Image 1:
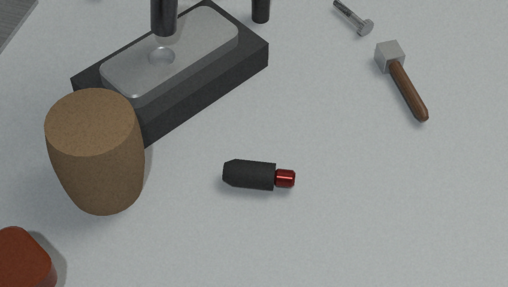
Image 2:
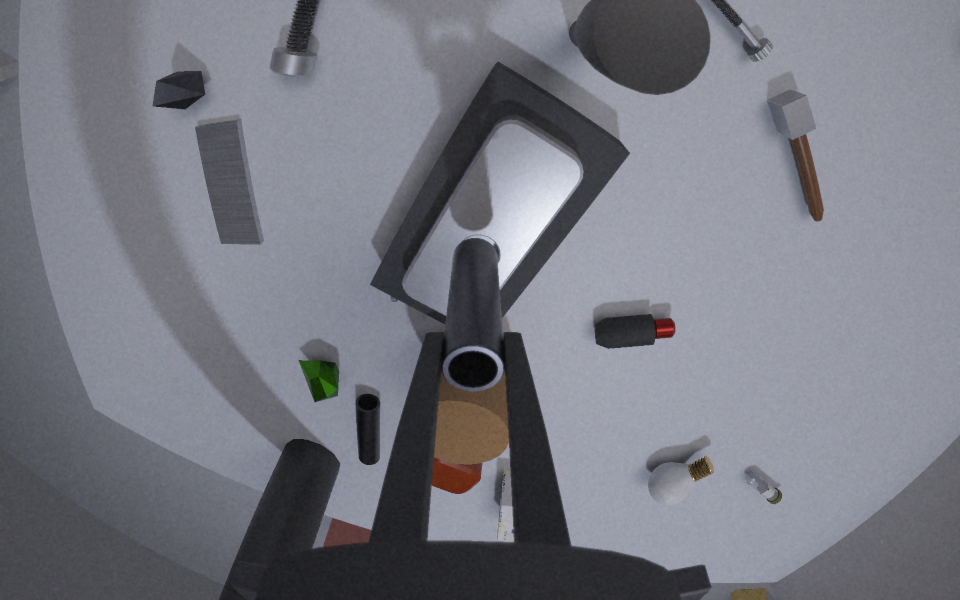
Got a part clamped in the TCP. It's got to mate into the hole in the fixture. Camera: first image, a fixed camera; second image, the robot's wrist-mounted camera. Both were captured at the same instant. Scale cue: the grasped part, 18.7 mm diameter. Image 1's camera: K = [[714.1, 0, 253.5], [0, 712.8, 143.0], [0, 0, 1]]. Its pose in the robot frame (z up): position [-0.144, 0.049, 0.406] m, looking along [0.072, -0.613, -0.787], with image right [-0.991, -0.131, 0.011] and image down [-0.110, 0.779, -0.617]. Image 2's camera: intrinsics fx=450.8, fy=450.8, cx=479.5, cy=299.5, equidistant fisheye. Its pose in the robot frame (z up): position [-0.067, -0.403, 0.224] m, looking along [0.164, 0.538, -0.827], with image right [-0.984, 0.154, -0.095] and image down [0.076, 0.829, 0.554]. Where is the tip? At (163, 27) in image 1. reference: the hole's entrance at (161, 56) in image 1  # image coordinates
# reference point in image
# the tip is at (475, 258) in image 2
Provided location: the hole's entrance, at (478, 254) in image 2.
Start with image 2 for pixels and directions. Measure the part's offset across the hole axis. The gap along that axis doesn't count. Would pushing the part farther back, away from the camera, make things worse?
No

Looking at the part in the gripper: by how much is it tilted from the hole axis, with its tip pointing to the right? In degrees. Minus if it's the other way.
-5

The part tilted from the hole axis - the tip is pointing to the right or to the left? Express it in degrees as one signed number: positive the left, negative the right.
5

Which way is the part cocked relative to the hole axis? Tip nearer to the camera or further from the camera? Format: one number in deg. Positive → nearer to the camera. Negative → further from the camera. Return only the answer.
-2

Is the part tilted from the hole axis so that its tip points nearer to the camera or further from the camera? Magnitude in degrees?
2° further

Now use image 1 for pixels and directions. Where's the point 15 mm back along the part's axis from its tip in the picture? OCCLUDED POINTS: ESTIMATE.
(164, 11)

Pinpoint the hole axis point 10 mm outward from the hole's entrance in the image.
(160, 46)

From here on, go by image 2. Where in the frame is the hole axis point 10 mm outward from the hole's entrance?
(476, 264)

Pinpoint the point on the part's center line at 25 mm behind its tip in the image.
(474, 289)

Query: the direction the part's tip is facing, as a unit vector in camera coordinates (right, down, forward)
[0.00, -0.54, 0.84]

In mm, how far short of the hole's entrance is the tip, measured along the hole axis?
21 mm

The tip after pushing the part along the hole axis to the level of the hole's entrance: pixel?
(479, 236)

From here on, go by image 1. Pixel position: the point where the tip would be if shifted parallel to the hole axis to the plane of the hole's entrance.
(166, 48)
